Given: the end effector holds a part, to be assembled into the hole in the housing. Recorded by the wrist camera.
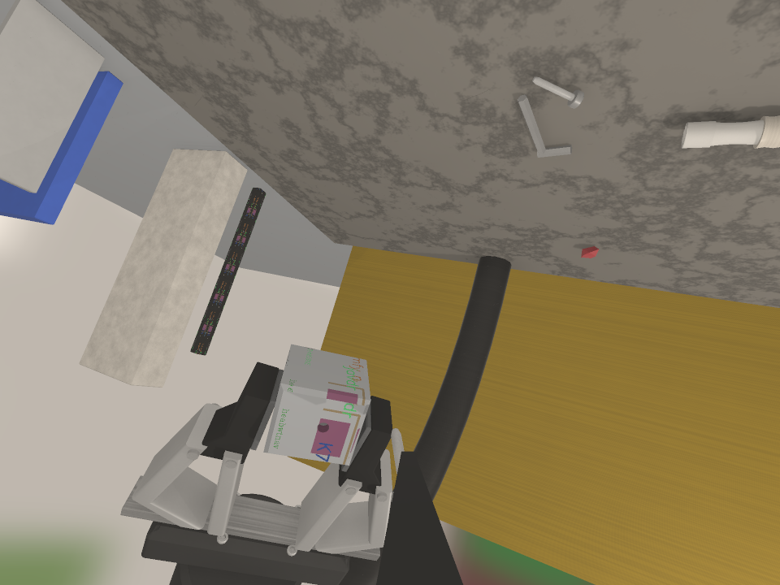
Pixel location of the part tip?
(395, 430)
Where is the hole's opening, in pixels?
(323, 427)
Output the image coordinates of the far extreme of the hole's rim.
(323, 432)
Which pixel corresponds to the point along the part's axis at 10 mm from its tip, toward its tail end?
(398, 450)
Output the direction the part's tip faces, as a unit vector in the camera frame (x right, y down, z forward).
[-0.11, -0.42, 0.90]
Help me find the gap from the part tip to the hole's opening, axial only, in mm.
0.3
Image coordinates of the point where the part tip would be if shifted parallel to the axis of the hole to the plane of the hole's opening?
(395, 430)
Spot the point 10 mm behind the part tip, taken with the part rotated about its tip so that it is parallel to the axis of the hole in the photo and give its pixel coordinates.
(398, 448)
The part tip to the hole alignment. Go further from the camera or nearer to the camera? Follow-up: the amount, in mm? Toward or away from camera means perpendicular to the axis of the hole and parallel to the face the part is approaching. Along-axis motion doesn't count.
4.5 mm nearer
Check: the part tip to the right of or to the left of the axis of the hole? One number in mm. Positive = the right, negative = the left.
28.1
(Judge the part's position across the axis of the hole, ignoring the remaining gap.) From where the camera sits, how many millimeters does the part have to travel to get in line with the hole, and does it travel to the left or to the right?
28.1 mm, to the left
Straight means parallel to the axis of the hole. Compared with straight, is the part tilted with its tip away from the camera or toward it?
It's tilted with its tip toward the camera.
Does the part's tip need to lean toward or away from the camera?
It needs to lean away from the camera.
